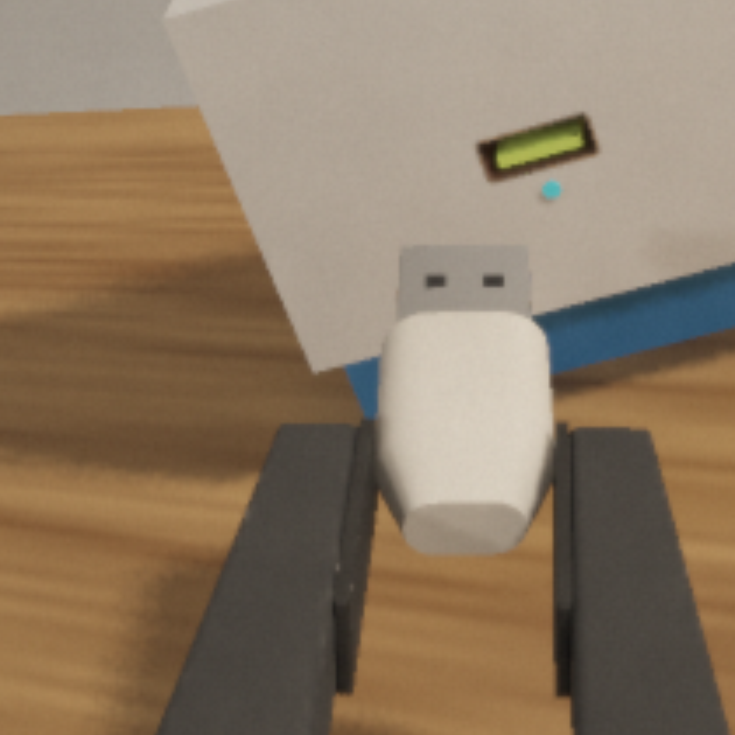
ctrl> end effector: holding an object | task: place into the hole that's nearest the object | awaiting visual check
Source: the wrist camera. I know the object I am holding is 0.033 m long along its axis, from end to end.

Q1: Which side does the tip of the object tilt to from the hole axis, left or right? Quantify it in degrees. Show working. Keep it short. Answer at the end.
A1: Tip at x=464, y=263
30 mm back along its center line: x=464, y=496
If it were straight, that would be at x=442, y=471
The difference has a component of 23.6 px right
At about 12.74 px/mm, that's 23.6 / 12.74 = 1.9 mm
Its back end leans asin(1.9 / 30) = 4° that way, so its tip points left
Answer: left, 4°
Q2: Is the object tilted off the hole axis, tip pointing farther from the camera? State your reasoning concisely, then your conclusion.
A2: Tip at x=464, y=263
30 mm back along its center line: x=464, y=496
If it were straight, that would be at x=442, y=471
The difference has a component of 24.7 px farther from the camera
At about 10.45 px/mm, that's 24.7 / 10.45 = 2.4 mm
Its back end leans asin(2.4 / 30) = 5° that way, so its tip points closer to the camera
Answer: no
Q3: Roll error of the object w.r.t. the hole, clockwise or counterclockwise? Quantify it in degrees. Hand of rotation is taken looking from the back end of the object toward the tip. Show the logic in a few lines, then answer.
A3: Across its tip, its midline runs from x=400, y=264 to x=527, y=262
Matched to the hole, that would run from x=404, y=280 to x=524, y=245
So it's rolled about 18° clockwise
Answer: clockwise, 18°
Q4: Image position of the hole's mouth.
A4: x=537, y=148
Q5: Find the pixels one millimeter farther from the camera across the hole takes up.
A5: 8.2
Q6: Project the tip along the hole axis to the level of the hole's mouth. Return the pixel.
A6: x=477, y=134
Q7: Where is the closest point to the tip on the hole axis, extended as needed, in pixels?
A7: x=533, y=278
